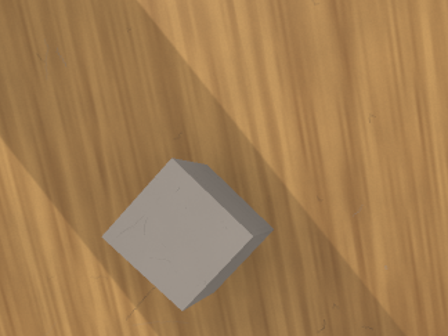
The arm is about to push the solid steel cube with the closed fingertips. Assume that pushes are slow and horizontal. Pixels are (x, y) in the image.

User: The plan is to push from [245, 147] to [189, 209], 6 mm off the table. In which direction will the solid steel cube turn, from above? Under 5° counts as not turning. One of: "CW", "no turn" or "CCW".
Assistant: CCW
